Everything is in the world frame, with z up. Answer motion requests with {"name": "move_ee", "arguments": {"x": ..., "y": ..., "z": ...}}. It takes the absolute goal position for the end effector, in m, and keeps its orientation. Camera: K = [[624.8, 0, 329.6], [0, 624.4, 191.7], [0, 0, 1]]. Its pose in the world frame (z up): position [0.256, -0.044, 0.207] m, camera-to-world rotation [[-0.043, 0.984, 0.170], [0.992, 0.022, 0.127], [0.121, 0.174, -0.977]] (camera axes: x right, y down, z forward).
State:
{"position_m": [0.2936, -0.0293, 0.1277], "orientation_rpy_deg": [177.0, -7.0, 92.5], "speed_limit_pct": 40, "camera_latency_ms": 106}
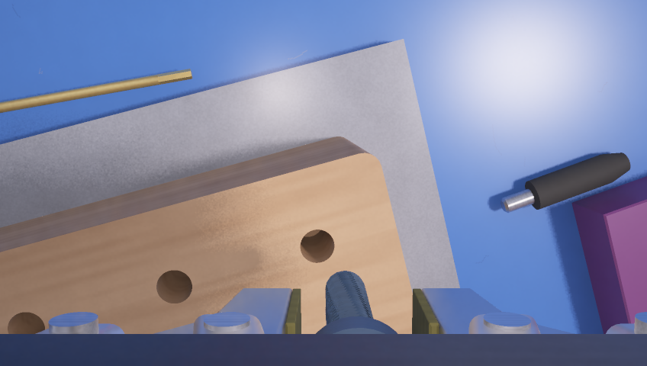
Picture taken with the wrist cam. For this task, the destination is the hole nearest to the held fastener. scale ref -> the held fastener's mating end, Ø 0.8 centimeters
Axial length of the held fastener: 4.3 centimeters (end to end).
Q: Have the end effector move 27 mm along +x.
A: {"name": "move_ee", "arguments": {"x": 0.3206, "y": -0.0293, "z": 0.1277}}
